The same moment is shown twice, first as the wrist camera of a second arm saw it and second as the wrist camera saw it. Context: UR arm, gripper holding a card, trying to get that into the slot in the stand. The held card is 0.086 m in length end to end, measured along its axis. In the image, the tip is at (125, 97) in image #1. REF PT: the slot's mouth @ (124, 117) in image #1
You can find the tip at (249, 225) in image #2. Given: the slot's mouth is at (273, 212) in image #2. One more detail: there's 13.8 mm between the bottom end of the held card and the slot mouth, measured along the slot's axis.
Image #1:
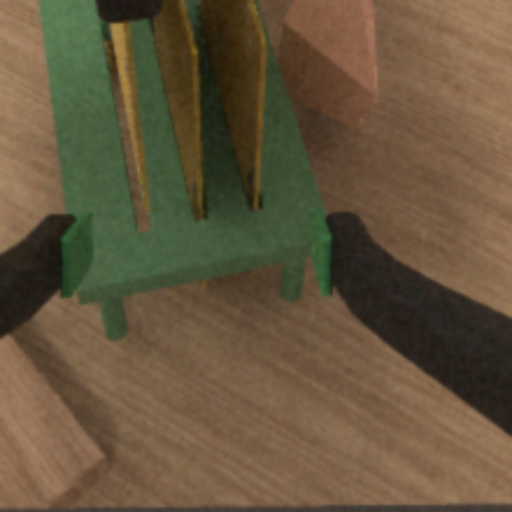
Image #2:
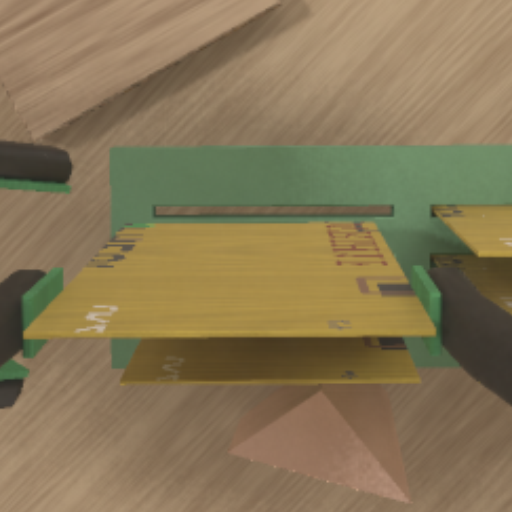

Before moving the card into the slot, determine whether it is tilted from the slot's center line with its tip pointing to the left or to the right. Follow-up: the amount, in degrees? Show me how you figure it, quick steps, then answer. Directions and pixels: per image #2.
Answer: Tip at (249, 225)
50 mm back along its center line: (240, 274)
If it were straight, that would be at (239, 273)
The difference has a component of 1.7 px to the right
At about 5.99 px/mm, that's 1.7 / 5.99 = 0.3 mm
Its tail end leans asin(0.3 / 50) = 0° that way
=> 0°
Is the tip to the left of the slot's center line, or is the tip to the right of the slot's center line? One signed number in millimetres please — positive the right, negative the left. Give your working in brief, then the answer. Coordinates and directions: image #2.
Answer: Tip at (249, 225), slot at (273, 212)
Gap along the axis ≈ 13.8 mm
Pushed straight in, it lands at (252, 215)
Its miss has a component of 21.0 px to the left
Scale that way ≈ 4.33 px/mm
Offset = 21.0 / 4.33 = 4.8 mm
=> -4.8
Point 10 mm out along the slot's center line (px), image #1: (120, 90)
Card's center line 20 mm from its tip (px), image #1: (117, 33)
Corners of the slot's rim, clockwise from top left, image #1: (100, 22), (112, 21), (152, 229), (138, 232)
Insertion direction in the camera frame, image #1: [-0.02, 0.64, 0.77]
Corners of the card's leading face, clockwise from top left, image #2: (131, 223), (367, 222), (367, 226), (131, 227)
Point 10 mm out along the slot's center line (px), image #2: (272, 219)
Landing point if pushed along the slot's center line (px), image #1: (130, 135)
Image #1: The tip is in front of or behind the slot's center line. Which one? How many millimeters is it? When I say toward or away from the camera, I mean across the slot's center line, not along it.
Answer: In front, 4.8 mm
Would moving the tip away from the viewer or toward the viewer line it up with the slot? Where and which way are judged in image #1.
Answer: Away
